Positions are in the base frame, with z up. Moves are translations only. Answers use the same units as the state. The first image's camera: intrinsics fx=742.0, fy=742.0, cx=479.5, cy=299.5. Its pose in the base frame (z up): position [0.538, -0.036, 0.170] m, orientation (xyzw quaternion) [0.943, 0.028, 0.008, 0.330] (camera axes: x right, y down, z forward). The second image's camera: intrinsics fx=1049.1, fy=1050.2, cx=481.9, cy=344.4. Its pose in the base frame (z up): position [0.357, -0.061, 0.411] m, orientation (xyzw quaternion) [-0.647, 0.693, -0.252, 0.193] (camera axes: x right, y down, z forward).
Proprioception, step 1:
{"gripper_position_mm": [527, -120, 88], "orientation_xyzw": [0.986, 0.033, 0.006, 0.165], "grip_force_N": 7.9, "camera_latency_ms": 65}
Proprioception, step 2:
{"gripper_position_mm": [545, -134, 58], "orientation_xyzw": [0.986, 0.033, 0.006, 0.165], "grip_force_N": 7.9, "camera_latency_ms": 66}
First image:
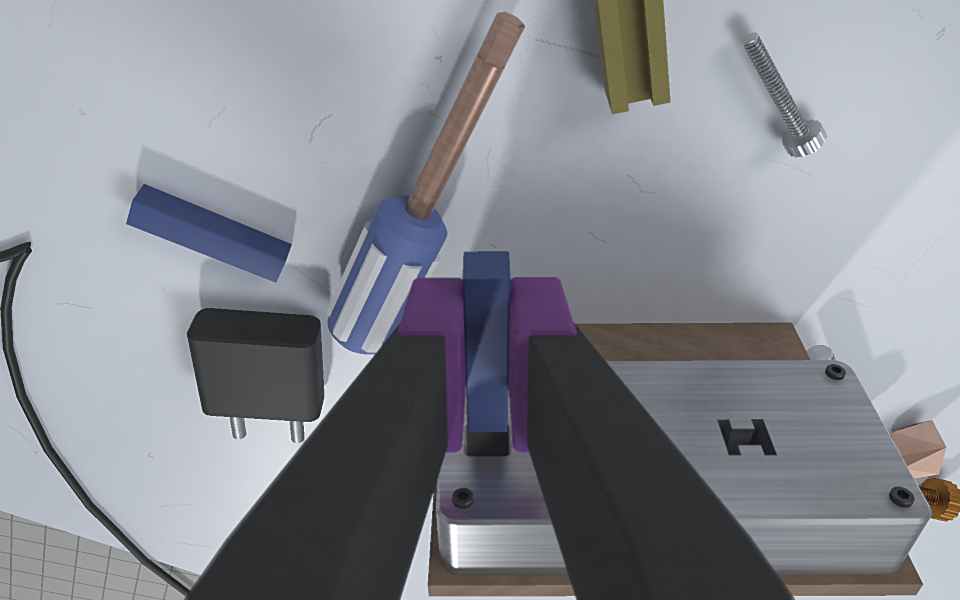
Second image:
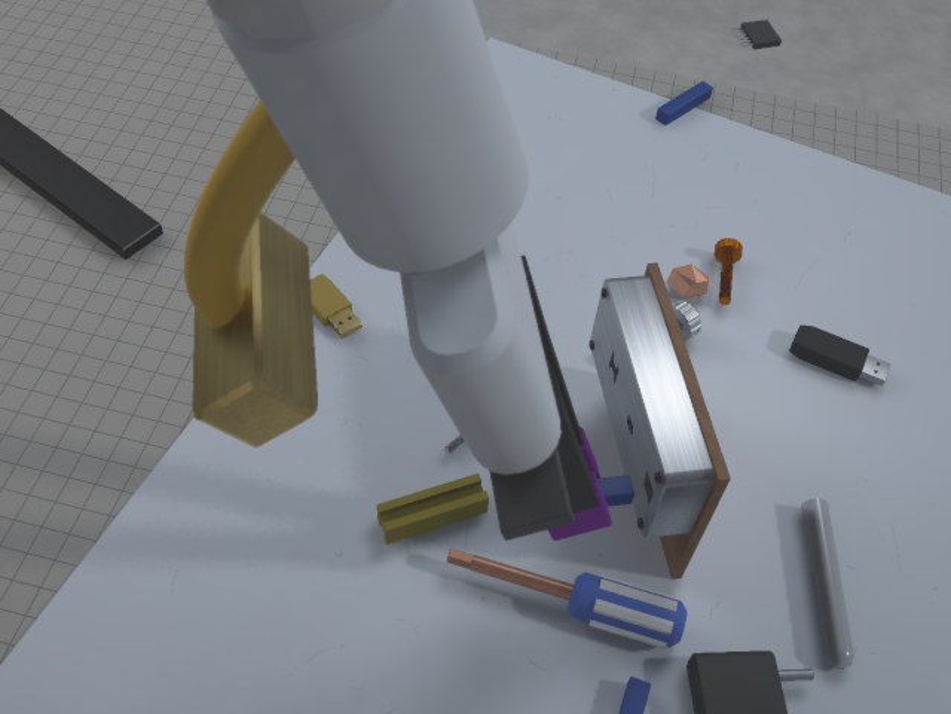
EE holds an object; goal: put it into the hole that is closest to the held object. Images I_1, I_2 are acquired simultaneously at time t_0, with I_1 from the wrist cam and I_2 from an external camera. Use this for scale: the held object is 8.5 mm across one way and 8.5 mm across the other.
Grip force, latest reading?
7.9 N
